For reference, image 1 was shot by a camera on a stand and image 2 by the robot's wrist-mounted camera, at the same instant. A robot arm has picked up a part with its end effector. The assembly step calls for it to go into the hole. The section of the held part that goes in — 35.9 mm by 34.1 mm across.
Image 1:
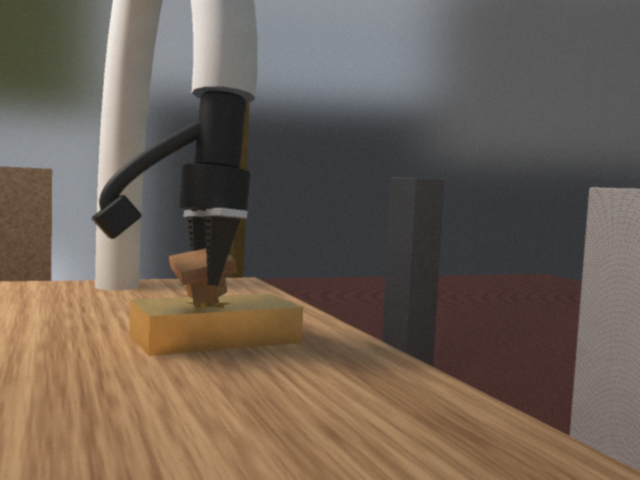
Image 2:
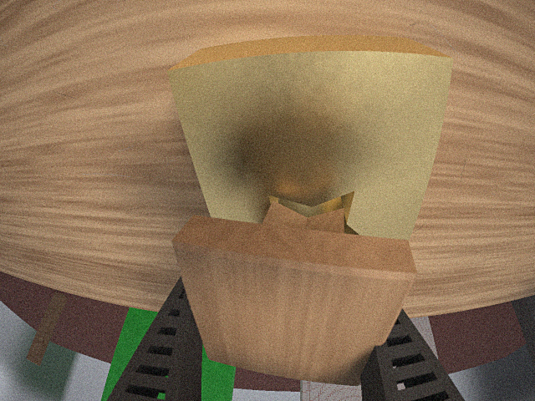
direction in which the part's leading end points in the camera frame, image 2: [0.24, -0.47, 0.85]

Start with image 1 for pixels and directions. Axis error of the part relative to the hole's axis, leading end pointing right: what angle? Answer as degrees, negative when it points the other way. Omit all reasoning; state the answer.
+9.3

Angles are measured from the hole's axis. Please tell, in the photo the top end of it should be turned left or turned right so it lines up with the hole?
right
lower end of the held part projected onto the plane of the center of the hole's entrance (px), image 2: (305, 228)
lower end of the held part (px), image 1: (207, 298)
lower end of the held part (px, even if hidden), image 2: (305, 241)

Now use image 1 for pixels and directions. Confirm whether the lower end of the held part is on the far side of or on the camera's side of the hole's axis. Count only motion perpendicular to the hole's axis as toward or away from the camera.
camera's side

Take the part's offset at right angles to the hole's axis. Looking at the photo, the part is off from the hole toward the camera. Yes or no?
Yes

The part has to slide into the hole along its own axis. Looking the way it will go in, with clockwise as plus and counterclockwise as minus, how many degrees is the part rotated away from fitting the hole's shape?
+3.9°

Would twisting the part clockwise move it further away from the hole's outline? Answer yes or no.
Yes
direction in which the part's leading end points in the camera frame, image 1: [0.08, 0.94, 0.33]
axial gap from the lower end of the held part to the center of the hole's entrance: 6.3 mm
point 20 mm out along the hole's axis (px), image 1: (210, 282)
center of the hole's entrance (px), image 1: (209, 304)
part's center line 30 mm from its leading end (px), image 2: (290, 309)
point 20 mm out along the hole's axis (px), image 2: (315, 280)
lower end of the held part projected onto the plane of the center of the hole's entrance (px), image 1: (207, 304)

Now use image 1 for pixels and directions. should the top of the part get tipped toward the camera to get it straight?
no

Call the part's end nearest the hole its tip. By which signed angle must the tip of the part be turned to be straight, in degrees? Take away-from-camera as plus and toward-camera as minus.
-13.0°
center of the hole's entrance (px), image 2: (312, 233)
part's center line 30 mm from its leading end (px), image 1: (202, 267)
